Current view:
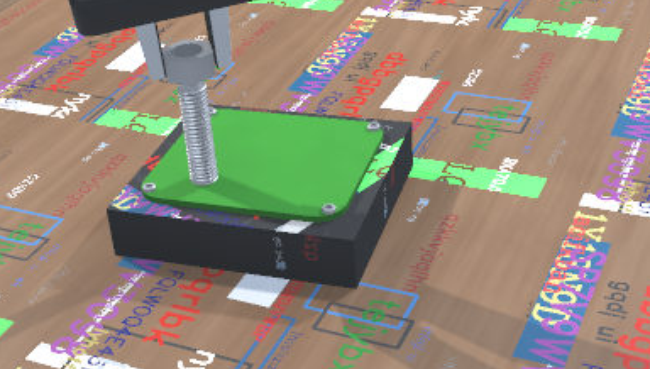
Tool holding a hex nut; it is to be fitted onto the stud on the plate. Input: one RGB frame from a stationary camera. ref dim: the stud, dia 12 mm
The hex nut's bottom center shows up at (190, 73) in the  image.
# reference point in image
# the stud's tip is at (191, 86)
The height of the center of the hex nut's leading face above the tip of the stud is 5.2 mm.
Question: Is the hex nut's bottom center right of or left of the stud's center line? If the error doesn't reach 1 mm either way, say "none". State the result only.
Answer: none
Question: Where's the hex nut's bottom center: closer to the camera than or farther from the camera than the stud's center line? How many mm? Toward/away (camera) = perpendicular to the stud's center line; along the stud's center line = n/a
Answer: 0.3 mm farther
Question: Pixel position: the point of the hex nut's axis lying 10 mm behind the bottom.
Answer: (187, 50)
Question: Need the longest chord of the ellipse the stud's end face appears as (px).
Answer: 29
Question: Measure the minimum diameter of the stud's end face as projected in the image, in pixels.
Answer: 13
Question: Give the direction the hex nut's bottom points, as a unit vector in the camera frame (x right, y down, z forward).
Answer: [0.09, 0.85, 0.52]
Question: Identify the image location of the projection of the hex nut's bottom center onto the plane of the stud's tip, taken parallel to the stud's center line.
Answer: (191, 85)
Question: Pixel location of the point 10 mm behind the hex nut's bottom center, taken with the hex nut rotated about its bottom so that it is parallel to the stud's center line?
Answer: (187, 50)
